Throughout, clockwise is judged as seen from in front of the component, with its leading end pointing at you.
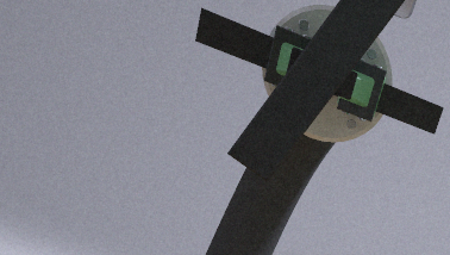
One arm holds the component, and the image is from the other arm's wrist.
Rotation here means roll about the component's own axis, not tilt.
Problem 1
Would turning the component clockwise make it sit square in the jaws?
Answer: no
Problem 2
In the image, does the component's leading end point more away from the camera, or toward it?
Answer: toward
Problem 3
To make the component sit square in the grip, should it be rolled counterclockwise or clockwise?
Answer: counterclockwise
